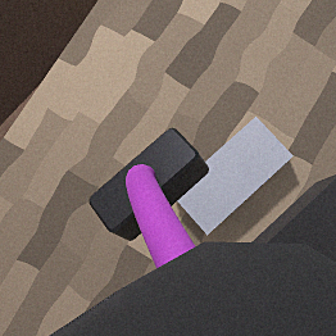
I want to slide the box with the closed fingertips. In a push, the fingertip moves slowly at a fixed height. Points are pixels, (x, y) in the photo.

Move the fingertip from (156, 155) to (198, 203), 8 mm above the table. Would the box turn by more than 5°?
Yes.
